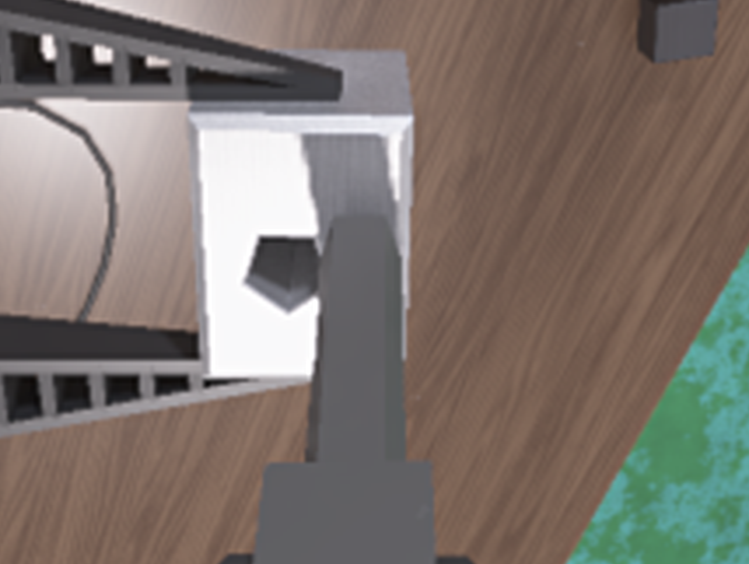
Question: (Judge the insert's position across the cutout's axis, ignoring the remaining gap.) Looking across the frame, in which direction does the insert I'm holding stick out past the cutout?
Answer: To the right.
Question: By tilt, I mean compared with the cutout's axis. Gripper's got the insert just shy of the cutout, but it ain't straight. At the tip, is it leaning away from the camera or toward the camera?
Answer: Toward
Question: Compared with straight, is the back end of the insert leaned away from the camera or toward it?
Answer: Away from the camera
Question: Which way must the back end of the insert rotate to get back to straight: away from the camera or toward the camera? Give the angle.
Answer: Toward the camera, 9°
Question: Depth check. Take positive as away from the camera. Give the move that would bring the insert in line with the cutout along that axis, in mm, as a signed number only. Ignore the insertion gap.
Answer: +6.0
